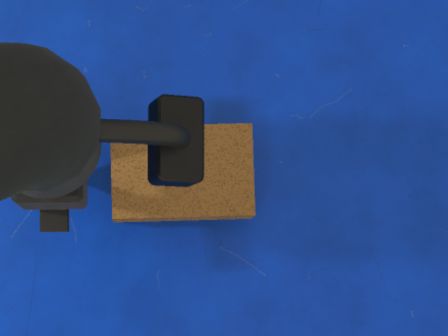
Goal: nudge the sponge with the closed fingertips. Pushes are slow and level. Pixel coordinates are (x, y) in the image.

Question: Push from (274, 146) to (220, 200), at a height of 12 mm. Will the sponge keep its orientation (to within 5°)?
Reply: No
